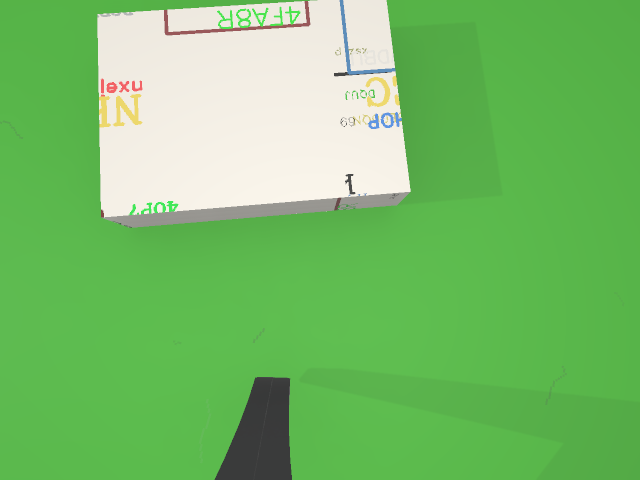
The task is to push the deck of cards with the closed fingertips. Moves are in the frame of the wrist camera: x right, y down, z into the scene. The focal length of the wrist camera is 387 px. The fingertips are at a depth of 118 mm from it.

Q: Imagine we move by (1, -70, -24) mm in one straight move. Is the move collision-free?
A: Yes

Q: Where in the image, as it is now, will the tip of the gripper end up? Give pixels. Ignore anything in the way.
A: (264, 131)

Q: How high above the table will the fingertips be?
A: 40 mm

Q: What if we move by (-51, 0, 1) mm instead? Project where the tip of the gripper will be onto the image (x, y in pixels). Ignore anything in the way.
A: (107, 381)
